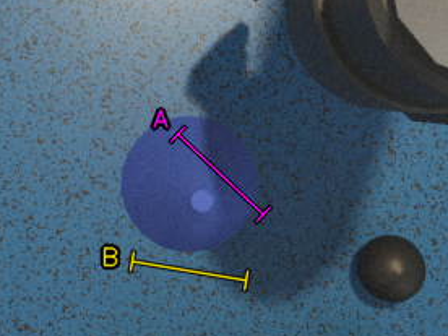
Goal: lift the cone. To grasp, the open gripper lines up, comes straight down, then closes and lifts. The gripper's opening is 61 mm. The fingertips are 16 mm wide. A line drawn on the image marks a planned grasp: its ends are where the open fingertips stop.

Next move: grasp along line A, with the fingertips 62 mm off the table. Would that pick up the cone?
No.
